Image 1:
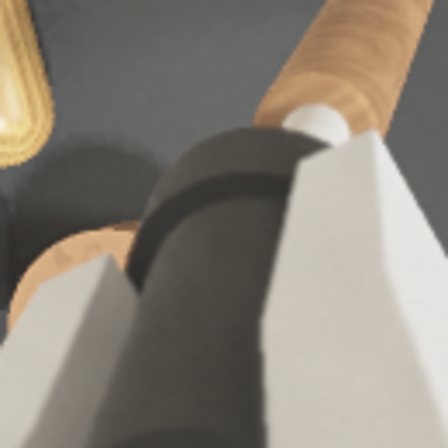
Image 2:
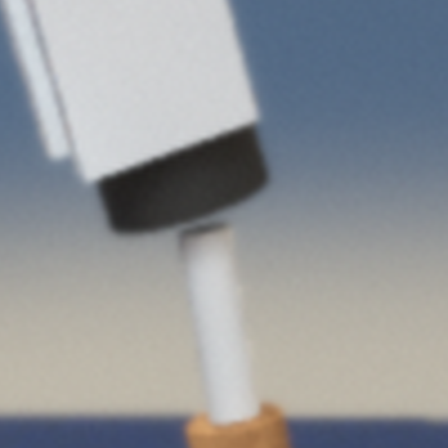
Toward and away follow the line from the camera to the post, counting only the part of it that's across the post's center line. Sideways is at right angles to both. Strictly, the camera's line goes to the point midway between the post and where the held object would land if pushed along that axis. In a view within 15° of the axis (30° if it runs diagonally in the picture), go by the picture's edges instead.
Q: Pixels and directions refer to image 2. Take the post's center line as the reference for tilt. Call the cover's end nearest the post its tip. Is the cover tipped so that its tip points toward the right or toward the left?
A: Its tip points toward the right.
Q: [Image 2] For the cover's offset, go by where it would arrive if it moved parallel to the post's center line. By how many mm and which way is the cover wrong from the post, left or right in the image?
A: 1.0 mm left
